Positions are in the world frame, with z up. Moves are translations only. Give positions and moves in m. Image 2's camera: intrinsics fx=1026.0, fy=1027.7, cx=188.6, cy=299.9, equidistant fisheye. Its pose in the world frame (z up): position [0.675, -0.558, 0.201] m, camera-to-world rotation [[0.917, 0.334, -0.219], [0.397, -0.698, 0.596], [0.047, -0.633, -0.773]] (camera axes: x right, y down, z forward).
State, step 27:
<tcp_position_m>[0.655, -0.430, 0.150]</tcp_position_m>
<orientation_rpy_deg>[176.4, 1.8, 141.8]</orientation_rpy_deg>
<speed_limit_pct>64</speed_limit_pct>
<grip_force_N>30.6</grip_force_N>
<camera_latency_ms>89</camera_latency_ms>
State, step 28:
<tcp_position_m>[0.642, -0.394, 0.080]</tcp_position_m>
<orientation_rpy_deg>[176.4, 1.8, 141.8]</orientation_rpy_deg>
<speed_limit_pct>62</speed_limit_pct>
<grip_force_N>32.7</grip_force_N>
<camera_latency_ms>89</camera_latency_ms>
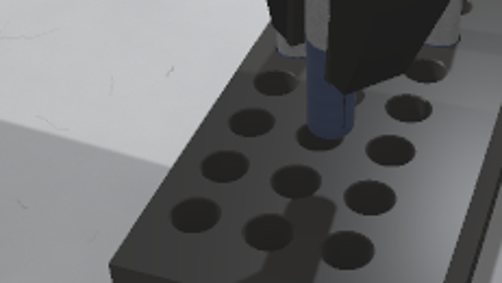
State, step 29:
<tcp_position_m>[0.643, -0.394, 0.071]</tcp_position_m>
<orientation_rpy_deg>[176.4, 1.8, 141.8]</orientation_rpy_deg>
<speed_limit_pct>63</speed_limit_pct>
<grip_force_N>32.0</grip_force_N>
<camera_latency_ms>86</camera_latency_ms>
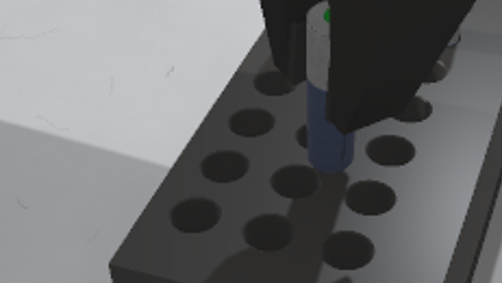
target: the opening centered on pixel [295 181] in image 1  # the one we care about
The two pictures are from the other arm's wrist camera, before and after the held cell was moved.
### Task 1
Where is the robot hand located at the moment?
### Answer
[0.643, -0.394, 0.071]
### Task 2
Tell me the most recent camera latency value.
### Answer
86 ms
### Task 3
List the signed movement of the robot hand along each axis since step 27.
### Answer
[-0.012, 0.036, -0.079]
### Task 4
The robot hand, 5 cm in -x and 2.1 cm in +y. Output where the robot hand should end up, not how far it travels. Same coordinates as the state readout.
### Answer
[0.593, -0.373, 0.071]
